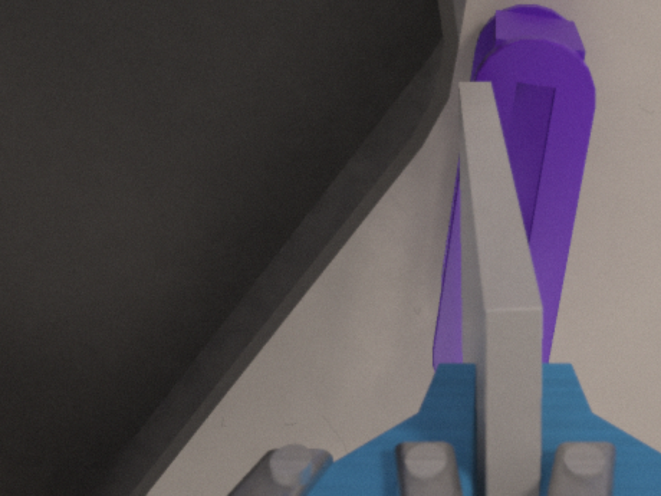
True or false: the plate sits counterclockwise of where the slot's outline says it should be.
True.
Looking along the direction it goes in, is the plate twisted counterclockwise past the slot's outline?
Yes.
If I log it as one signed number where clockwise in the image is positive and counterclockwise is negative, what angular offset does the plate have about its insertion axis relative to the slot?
-9°
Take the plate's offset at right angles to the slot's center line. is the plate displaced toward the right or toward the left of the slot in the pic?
toward the left
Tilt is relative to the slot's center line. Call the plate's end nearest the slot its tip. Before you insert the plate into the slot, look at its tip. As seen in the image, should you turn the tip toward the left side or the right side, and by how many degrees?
The right side, 4 degrees
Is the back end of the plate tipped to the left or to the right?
right
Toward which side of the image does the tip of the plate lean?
Left
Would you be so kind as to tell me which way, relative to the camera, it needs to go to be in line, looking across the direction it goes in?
Away from the camera
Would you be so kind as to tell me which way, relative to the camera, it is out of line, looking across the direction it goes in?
Toward the camera
